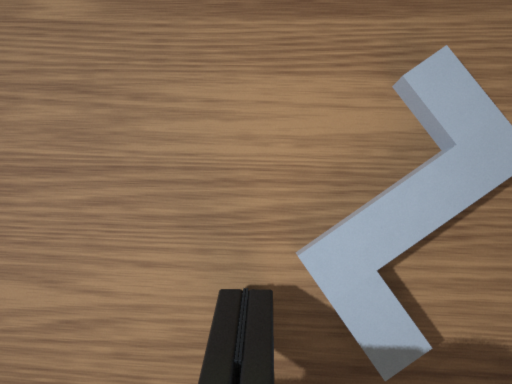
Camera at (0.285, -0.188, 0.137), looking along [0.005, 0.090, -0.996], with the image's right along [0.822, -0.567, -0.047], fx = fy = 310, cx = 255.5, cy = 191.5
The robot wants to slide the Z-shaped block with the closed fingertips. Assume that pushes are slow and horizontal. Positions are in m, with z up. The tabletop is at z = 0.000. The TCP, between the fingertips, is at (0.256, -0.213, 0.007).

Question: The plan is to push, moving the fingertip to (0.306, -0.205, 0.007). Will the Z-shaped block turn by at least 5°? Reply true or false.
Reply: true
